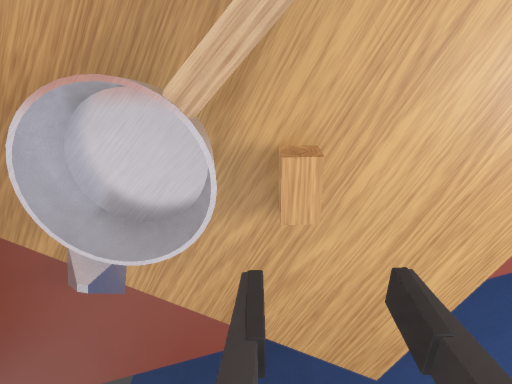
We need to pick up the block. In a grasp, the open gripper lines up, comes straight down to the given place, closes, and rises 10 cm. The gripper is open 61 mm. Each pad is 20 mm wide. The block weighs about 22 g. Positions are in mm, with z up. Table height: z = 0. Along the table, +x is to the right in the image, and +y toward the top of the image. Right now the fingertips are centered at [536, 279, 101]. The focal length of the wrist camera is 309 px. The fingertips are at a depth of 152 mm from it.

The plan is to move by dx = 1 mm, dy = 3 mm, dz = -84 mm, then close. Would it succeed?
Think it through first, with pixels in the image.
Open fingertips: [261, 202] and [344, 201]
Their height above the table: 17 mm
Way in: clear.
The fingers overlap it by 9 mm from their tips.
Width at the pads: 27 mm
Once gripped, the pads press on it head-on.
Weight: about 22 g
Center of mass: [299, 185], 12 mm horizontally from the middle of where it's gripped
The pads can hold that.
Answer: Yes.

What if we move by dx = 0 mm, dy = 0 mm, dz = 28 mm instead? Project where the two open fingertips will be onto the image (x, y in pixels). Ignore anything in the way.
[265, 335] and [414, 333]

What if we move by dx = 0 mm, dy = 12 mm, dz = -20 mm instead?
[262, 243] and [377, 241]

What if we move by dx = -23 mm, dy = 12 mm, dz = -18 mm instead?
[218, 247] and [334, 245]

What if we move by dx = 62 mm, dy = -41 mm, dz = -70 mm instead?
[342, 263] and [424, 261]
